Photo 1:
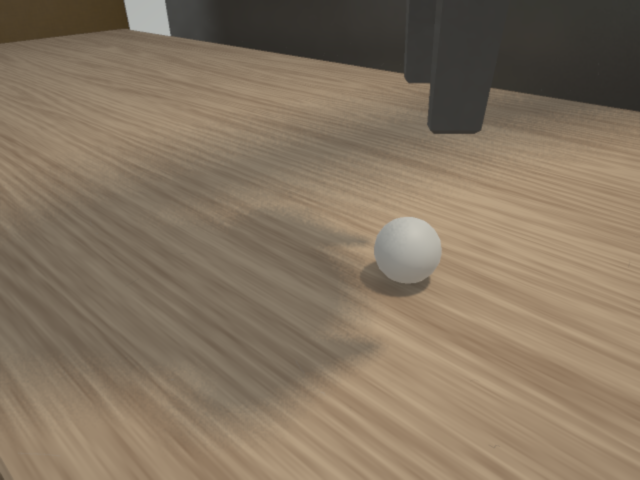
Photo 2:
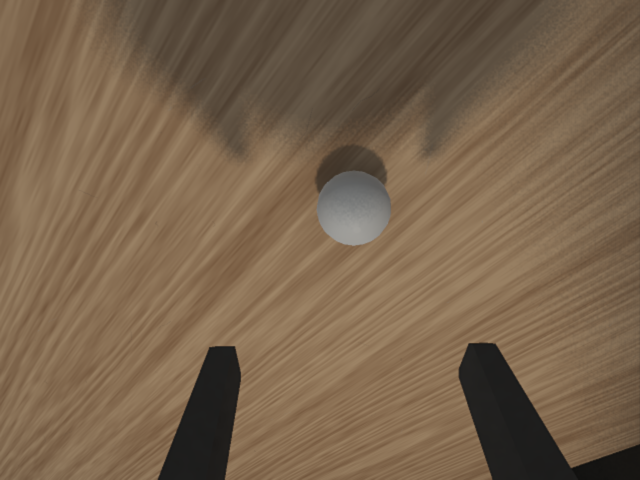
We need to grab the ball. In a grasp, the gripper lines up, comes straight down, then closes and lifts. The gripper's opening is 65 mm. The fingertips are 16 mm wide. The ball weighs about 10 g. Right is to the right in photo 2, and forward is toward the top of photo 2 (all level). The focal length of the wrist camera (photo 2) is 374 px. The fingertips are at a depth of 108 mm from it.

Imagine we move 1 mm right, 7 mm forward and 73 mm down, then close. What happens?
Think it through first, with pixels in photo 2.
Open fingertips: (264, 203) and (415, 202)
Their height above the table: 16 mm
Way in: clear.
The fingers overlap it by 16 mm from their tips.
Width at the pads: 31 mm
Once gripped, the pads press on it head-on.
Weight: about 10 g
Center of mass: (353, 208), 3 mm horizontally from the middle of where it's gripped
The pads can hold that.
Answer: It's held firmly, and lifts cleanly.

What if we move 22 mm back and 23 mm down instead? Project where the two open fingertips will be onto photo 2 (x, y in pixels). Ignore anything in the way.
(254, 341) and (428, 339)

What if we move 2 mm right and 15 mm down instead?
(251, 318) and (454, 316)
